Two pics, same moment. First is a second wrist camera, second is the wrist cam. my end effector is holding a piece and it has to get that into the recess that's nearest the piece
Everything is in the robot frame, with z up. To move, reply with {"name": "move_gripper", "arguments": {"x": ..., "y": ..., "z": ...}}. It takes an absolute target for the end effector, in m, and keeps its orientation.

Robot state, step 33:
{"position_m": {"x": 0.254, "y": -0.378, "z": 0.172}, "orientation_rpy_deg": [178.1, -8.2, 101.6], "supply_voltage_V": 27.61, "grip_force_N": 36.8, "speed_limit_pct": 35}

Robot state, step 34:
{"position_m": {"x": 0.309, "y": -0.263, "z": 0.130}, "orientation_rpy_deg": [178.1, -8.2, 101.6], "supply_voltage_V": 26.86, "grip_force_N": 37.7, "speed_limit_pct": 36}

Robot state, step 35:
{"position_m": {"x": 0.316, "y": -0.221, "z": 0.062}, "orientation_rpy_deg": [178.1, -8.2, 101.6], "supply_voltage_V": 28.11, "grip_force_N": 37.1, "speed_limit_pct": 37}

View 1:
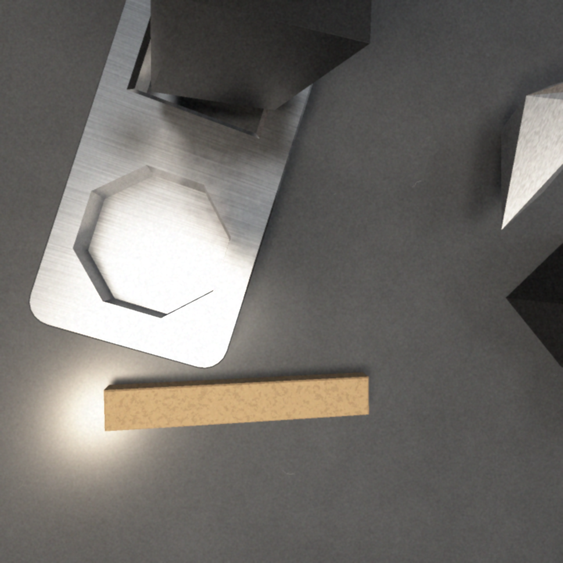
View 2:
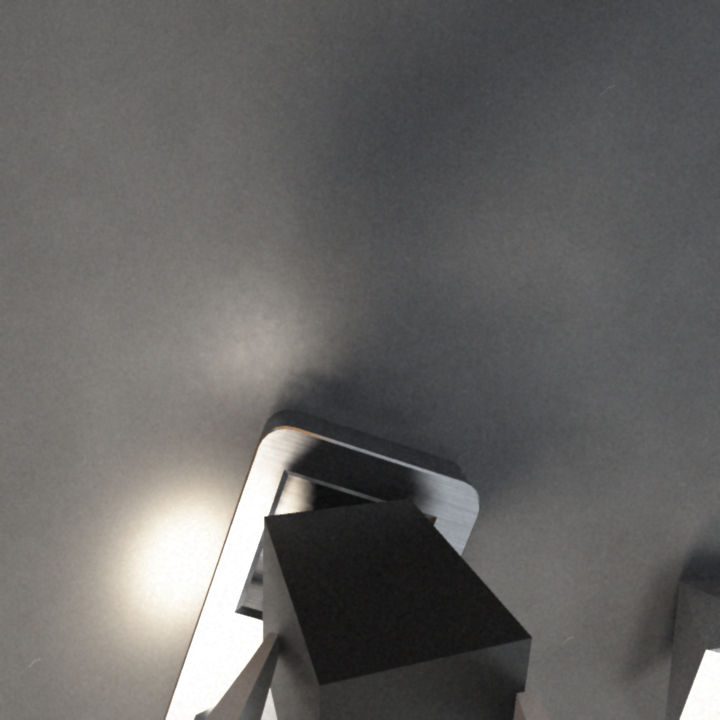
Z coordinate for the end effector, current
0.062 m
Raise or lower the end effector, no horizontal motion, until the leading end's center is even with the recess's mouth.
{"name": "move_gripper", "arguments": {"x": 0.316, "y": -0.221, "z": 0.054}}
